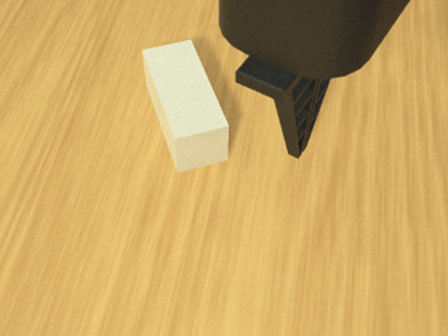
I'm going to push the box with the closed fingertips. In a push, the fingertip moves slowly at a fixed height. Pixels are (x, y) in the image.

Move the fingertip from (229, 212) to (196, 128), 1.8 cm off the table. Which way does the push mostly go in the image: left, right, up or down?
up

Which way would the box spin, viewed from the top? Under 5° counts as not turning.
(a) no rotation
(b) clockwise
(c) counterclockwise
a
